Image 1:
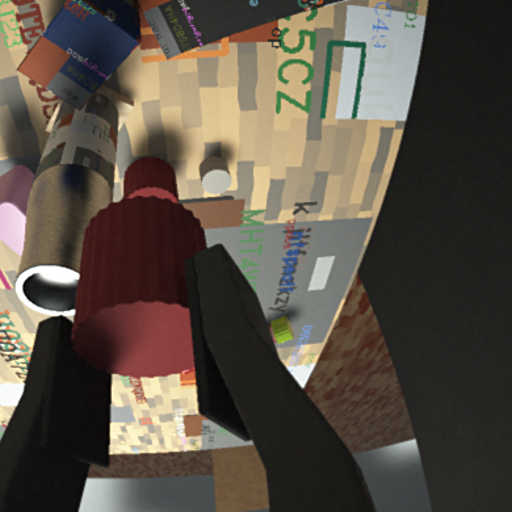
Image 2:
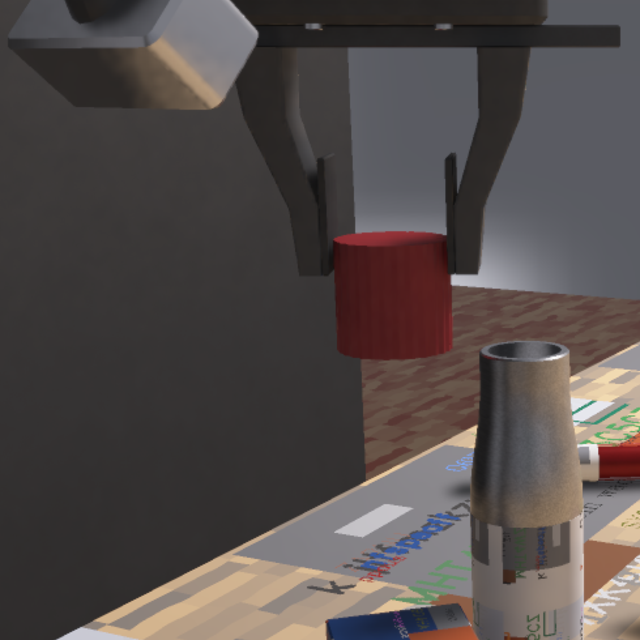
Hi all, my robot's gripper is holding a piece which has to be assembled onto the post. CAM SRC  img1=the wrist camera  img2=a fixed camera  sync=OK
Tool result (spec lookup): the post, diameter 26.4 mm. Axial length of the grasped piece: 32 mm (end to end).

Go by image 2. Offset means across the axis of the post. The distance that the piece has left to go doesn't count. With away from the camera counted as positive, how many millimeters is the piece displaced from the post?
-1 mm
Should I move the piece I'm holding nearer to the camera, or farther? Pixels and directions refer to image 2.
I should move it farther.
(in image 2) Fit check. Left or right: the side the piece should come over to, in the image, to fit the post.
Right
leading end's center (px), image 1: (144,243)
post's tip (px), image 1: (54,292)
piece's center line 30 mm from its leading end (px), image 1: (146,339)
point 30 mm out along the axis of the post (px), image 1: (41,376)
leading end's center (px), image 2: (395,347)
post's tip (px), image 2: (524,349)
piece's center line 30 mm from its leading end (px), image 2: (392,244)
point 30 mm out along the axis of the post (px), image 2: (523,247)
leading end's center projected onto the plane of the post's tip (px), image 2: (395,354)
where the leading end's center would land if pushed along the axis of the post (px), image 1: (144,238)
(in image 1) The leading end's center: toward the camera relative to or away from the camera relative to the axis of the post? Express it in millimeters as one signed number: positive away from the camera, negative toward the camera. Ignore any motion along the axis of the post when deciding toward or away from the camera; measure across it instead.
-27
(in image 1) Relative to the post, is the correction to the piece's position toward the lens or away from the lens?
Away from the lens
